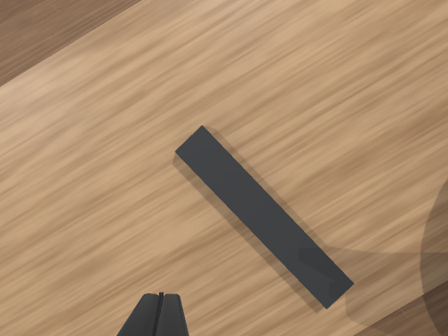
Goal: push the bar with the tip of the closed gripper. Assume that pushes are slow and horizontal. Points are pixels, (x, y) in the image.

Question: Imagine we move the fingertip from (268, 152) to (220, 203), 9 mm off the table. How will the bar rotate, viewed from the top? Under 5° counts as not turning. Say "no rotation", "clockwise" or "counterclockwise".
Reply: counterclockwise
